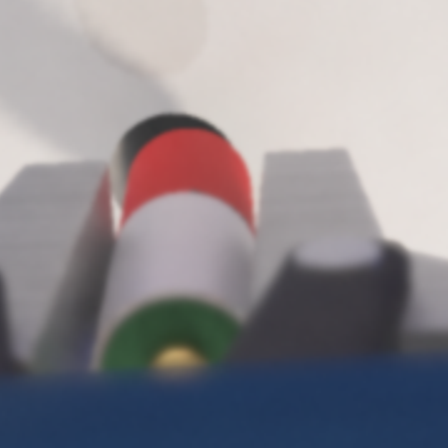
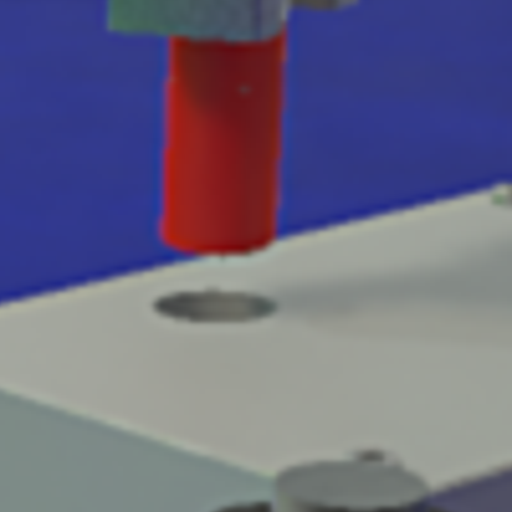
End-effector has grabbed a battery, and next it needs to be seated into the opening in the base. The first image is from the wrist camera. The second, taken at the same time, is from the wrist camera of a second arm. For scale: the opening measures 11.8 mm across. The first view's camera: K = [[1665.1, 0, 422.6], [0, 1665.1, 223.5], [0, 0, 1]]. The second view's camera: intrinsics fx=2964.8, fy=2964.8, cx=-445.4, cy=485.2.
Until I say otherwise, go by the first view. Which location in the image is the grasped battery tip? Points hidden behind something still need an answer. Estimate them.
(189, 188)
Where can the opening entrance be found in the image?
(175, 176)
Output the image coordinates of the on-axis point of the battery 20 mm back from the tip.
(186, 256)
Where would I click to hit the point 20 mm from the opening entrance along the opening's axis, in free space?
(155, 250)
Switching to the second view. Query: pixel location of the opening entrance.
(214, 306)
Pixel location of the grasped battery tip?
(218, 241)
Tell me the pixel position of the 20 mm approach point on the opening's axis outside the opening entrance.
(221, 99)
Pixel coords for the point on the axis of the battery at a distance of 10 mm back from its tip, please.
(223, 138)
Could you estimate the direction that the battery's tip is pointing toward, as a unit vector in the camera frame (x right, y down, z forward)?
[0.04, 0.92, 0.38]
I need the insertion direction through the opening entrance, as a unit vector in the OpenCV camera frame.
[0.04, 0.95, 0.32]
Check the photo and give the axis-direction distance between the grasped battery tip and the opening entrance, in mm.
7 mm
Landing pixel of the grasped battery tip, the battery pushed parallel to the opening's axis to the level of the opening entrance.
(216, 312)
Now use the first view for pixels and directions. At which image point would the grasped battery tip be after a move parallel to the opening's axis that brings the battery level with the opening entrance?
(195, 165)
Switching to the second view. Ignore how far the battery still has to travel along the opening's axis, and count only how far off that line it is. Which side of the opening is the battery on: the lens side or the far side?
the lens side
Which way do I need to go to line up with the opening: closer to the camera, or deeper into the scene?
Deeper into the scene.
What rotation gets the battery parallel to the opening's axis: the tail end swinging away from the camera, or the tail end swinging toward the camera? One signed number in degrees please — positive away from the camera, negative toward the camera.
4
